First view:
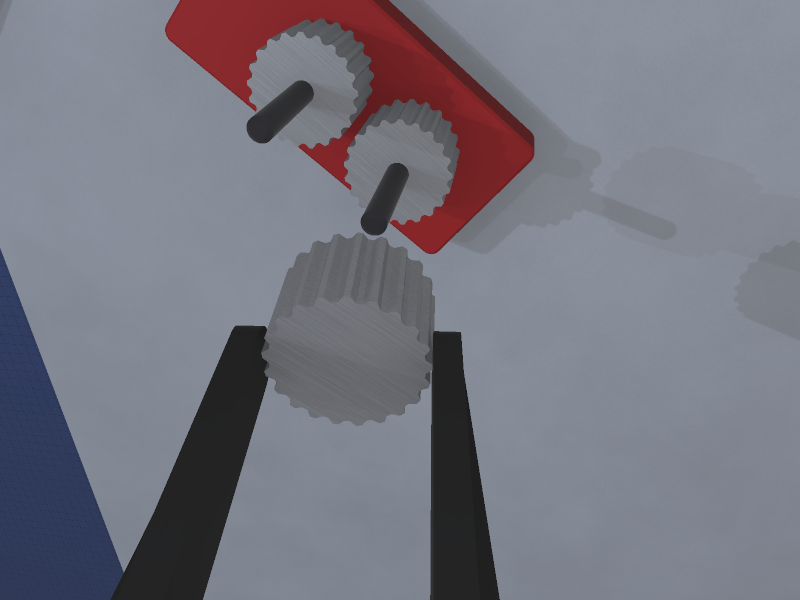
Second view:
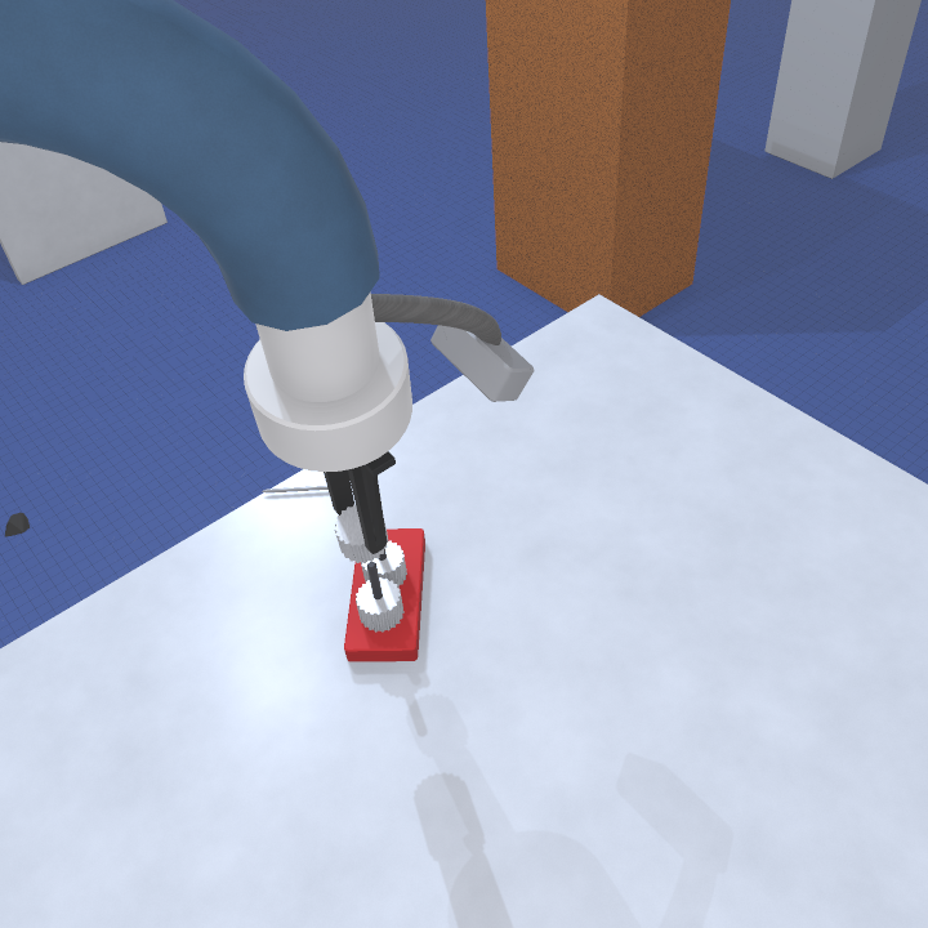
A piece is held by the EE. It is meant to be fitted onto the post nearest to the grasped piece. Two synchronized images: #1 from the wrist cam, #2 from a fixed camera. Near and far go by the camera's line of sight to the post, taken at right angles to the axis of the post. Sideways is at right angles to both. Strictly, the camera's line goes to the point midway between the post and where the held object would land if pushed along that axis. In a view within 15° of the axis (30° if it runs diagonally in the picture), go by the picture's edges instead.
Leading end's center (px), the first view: (359,297)
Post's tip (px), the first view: (372,225)
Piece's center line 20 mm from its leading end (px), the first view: (347,360)
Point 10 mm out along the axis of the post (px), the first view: (364,243)
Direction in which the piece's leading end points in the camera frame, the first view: [0.06, -0.59, 0.80]
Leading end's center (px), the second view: (364,542)
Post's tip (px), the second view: (371,564)
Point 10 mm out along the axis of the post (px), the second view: (369,555)
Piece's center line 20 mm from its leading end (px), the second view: (359,525)
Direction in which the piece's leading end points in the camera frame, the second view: [0.06, 0.59, 0.80]
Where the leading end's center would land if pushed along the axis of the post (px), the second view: (370,569)
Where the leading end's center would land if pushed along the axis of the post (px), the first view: (384,238)

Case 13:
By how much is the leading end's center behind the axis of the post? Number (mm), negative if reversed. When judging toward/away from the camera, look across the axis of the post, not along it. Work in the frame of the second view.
-4.0

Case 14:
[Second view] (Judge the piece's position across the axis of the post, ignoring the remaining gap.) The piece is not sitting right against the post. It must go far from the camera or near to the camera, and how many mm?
Far from the camera, by 4.0 mm.

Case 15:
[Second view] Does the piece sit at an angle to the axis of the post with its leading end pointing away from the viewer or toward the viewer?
Away

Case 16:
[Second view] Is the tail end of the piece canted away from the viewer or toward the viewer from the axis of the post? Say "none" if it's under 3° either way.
Toward

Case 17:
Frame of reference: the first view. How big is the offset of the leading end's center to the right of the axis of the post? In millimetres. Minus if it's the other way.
4.0

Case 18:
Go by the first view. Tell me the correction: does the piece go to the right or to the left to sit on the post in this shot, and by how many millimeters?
To the left, 4.0 millimeters

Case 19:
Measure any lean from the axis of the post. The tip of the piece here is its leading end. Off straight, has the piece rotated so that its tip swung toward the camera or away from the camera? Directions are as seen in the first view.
Toward the camera

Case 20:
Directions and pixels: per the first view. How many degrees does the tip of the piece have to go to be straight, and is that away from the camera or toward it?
2°, away from the camera
